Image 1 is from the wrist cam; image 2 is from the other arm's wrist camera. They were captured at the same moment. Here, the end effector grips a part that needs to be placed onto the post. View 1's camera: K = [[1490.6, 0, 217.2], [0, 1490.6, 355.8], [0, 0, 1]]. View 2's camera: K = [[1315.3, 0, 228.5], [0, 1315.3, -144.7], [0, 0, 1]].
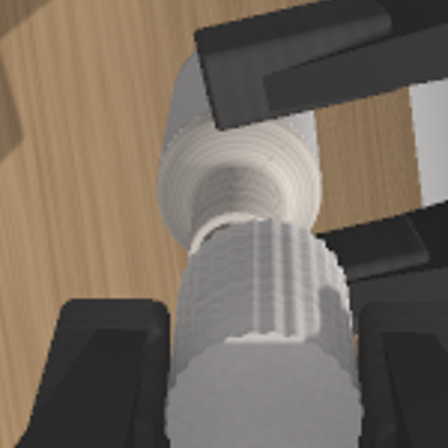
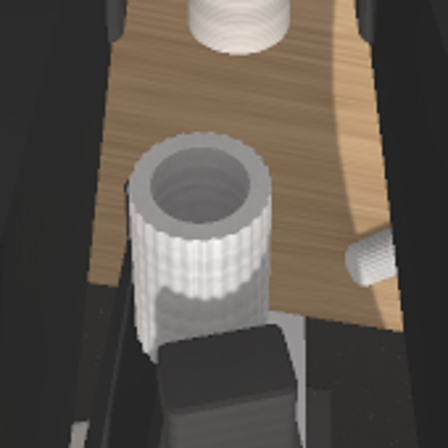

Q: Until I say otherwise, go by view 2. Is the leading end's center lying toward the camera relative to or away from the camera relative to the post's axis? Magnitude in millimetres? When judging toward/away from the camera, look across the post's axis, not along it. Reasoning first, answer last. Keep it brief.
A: View 2: leading end at (200, 184), post at (238, 20)
View 1: leading end at (262, 297), post at (236, 259)
Let g be the gap along the axis, d the offset away from view 2's camera, and s the offset to the right in view 2
s ≈ -4.5 mm
In view 2 it looks 19.0 mm out along the axis: 0.76 g - 0.65 d - 0.01 s = 19.0
In view 1 it looks 2.7 mm across the axis (right is positive): -0.97 d + 0.22 s = 2.7
Solving: g = 21.7 mm, d = -3.8 mm
Answer: 3.8 mm toward

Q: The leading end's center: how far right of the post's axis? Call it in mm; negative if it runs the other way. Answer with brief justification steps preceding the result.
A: Leading end at (200, 184), post at (238, 20)
Gap along the axis ≈ 21.8 mm
Pushed straight on, it lands at (198, 44)
Its miss has a component of 40.8 px left
Scale that way ≈ 9.15 px/mm
Offset = 40.8 / 9.15 = 4.5 mm
Answer: -4.5
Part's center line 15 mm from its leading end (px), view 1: (263, 365)
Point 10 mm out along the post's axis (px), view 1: (235, 295)
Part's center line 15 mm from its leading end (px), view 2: (201, 268)
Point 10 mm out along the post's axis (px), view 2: (238, 87)
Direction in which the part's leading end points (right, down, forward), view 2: [0.00, -0.83, -0.56]
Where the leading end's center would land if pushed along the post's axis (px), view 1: (262, 217)

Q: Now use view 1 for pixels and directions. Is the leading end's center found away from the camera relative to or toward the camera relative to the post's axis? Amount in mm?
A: 5.1 mm toward

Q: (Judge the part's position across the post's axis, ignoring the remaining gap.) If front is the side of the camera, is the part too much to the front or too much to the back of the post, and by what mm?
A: Too much to the front, 5.1 mm.
